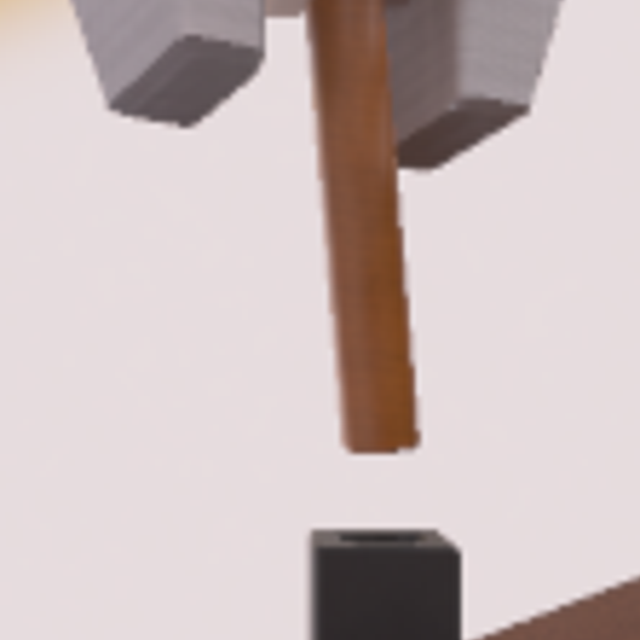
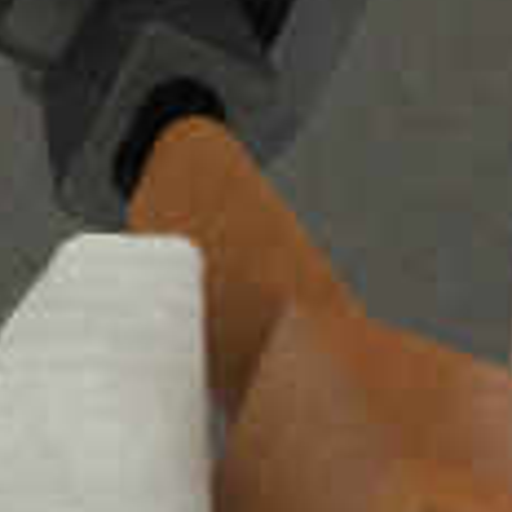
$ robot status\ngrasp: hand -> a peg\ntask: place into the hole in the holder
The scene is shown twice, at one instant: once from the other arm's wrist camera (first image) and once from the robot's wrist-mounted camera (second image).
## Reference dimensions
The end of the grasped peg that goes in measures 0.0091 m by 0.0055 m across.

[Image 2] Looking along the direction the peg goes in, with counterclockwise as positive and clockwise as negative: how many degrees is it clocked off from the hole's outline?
3.6°
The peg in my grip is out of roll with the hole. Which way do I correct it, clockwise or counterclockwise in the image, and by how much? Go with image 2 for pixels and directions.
Clockwise, by 3.6°.
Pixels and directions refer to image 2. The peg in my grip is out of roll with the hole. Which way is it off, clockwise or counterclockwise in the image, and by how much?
Counterclockwise, by 3.6°.
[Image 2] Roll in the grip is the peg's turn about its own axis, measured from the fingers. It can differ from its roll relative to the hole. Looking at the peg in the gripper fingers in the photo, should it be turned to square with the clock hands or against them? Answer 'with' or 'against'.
against
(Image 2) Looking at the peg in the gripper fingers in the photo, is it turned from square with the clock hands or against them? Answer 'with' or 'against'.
with
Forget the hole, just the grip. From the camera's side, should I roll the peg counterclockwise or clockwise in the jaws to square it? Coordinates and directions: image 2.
counterclockwise
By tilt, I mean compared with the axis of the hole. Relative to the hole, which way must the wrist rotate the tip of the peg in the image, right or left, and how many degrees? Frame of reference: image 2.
Right, 5.9 degrees
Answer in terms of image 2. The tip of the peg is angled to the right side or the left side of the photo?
It is angled to the left side.
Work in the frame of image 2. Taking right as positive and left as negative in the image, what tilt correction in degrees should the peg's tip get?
5.9°
